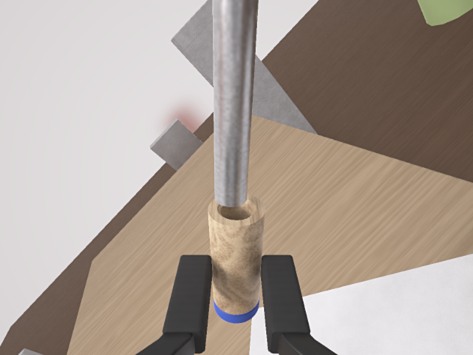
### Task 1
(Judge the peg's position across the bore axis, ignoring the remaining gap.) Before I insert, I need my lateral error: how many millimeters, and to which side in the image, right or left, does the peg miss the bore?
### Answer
1 mm, left

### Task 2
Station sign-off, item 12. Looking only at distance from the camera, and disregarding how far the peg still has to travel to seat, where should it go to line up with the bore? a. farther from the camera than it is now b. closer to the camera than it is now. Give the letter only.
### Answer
a

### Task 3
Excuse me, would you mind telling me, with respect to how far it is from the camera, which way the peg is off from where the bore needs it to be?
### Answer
Too near the camera

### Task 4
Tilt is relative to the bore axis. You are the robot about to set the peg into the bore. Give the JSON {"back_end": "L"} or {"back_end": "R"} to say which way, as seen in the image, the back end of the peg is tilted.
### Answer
{"back_end": "R"}

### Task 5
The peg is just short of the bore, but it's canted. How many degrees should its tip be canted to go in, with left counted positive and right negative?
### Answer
-2°

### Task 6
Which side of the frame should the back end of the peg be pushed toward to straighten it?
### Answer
Left
